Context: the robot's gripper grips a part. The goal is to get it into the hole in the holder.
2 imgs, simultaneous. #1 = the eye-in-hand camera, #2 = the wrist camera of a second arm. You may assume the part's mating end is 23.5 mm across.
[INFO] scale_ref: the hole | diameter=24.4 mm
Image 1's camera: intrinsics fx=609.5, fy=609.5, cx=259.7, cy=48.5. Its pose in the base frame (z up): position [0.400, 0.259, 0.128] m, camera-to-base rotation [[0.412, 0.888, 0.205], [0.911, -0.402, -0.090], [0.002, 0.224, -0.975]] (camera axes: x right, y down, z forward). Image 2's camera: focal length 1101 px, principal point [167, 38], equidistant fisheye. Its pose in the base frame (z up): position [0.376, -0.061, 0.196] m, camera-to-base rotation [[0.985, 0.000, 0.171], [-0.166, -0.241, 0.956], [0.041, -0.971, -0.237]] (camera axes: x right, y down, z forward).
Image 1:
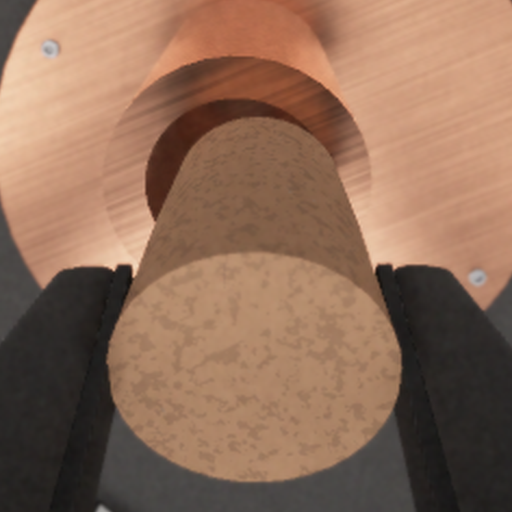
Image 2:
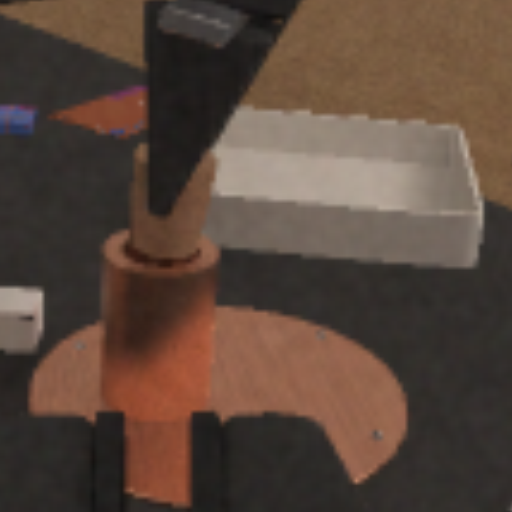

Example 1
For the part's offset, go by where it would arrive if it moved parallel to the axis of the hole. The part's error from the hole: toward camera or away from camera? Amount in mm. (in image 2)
Away from camera, 2.7 mm.
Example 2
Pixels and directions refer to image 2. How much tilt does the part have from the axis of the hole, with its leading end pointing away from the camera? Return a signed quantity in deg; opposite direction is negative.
2
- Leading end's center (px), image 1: [258, 190]
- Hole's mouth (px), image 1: [237, 186]
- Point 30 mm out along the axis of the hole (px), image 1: [224, 345]
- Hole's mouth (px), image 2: [161, 249]
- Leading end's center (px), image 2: [163, 242]
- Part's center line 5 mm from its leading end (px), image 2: [166, 228]
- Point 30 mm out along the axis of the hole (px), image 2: [165, 158]
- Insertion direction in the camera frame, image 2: [-0.04, 0.97, 0.24]
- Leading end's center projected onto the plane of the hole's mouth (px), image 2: [163, 246]
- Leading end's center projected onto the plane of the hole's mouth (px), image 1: [258, 186]
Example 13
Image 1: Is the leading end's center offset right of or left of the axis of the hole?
Right
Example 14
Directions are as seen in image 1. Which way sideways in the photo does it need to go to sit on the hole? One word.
left
